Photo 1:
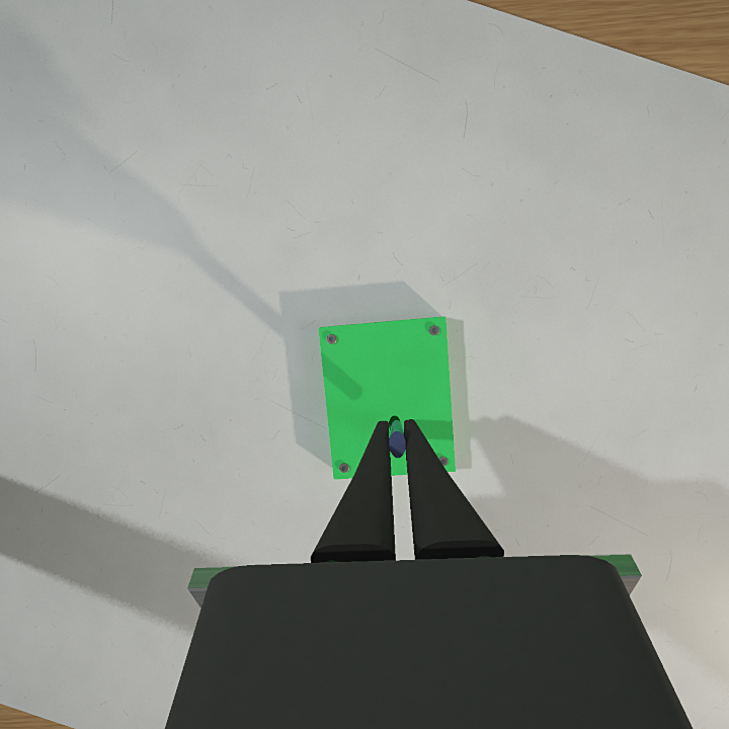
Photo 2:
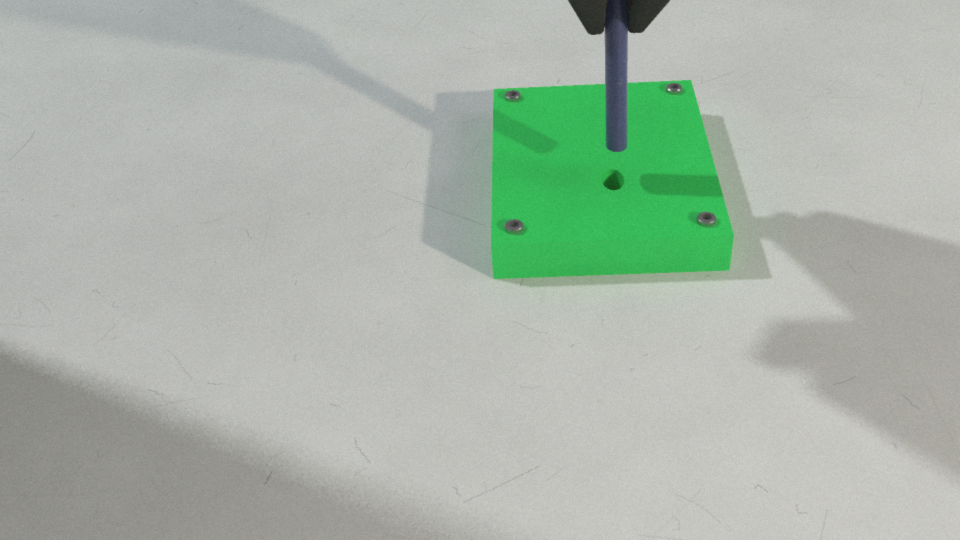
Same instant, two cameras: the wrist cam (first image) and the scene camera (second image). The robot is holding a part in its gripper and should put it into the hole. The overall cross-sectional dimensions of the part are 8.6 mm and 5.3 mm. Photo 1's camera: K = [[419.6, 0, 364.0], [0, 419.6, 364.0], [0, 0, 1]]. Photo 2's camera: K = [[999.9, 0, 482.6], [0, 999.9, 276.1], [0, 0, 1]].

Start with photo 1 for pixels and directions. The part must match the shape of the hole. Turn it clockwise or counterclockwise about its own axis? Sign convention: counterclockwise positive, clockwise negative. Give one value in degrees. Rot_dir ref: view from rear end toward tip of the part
+1
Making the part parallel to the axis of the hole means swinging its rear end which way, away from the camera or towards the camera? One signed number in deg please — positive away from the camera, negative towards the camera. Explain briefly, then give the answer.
Tip at (397, 430)
30 mm back along its center line: (397, 438)
If it were straight, that would be at (399, 453)
The difference has a component of 14.7 px towards the camera
At about 2.71 px/mm, that's 14.7 / 2.71 = 5.4 mm
Its rear end leans asin(5.4 / 30) = 10° that way, so its tip points away from the camera
Answer: +10
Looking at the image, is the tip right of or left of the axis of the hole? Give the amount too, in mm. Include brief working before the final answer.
Tip at (397, 430), hole at (394, 425)
Gap along the axis ≈ 10.0 mm
Pushed straight in, it lands at (396, 424)
Its miss has a component of 1.5 px right
Scale that way ≈ 2.22 px/mm
Offset = 1.5 / 2.22 = 0.7 mm
Answer: 0.7 mm right
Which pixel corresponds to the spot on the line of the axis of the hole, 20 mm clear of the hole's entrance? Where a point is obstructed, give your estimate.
(396, 438)
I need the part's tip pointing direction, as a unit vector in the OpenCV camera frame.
[0.07, 0.05, 1.00]
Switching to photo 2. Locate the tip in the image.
(616, 145)
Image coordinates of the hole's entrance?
(612, 179)
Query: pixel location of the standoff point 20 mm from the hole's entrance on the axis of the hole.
(614, 110)
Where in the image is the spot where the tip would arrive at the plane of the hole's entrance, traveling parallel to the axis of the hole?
(615, 178)
